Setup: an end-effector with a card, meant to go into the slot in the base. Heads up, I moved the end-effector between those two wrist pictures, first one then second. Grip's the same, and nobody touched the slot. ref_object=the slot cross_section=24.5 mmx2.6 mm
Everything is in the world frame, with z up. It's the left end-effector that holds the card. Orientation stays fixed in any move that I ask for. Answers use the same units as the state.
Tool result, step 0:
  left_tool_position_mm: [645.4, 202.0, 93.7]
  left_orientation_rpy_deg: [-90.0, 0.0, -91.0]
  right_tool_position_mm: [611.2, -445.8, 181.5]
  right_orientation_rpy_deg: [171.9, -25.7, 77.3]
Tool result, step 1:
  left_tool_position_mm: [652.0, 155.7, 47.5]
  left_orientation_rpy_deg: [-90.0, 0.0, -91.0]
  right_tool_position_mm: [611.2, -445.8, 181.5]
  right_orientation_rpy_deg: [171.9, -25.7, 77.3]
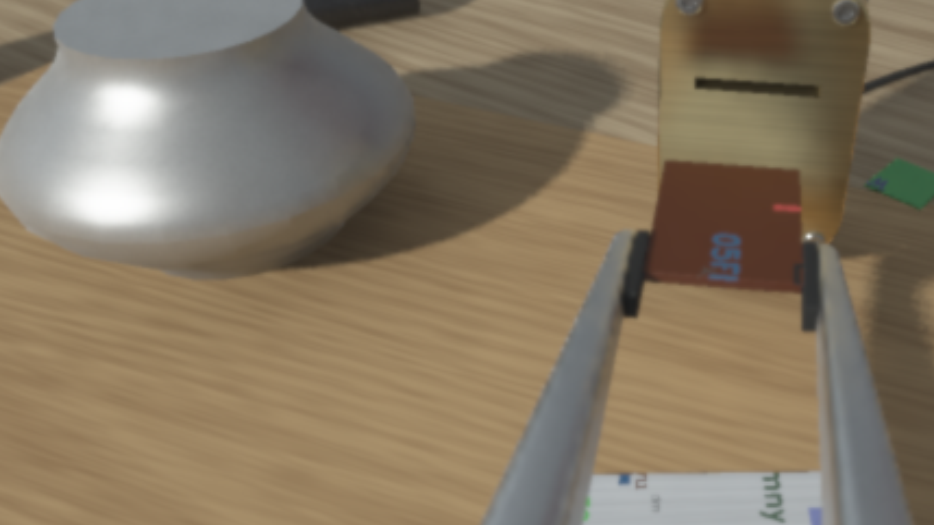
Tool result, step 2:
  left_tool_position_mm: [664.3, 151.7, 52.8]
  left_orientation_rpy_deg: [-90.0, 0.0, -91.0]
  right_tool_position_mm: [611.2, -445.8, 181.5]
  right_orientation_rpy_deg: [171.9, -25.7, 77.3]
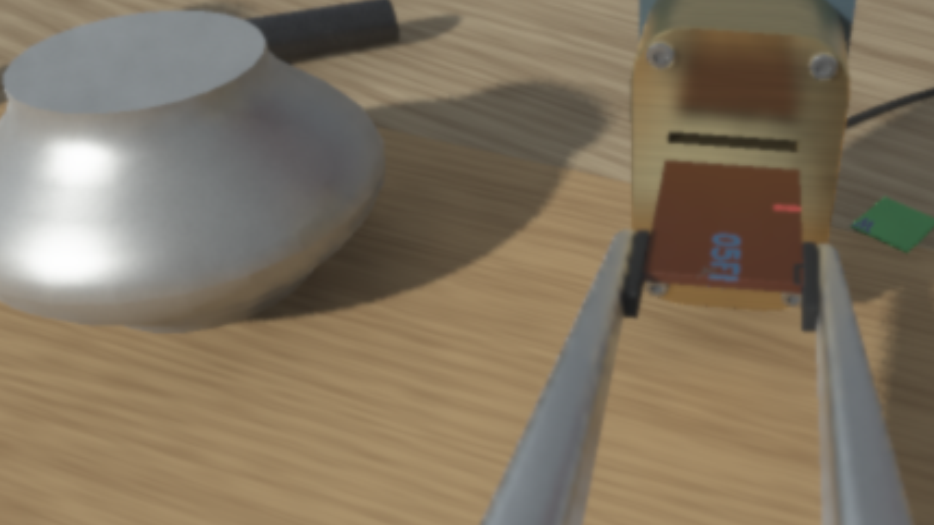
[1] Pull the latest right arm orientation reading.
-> [171.9, -25.7, 77.3]

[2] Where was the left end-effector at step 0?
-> [645.4, 202.0, 93.7]
